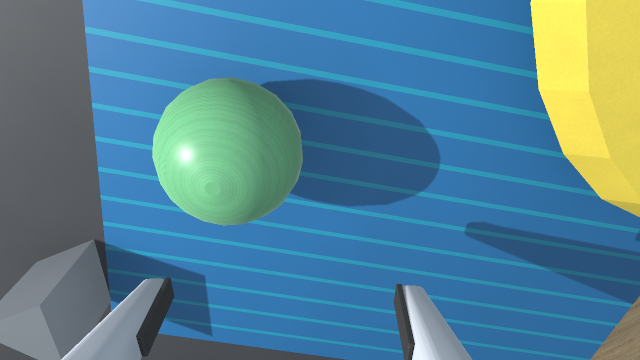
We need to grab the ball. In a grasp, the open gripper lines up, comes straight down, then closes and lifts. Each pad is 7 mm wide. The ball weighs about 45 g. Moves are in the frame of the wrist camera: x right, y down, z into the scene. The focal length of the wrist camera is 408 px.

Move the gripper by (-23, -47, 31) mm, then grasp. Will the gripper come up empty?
No

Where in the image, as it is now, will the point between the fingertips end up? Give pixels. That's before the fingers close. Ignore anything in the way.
(226, 132)
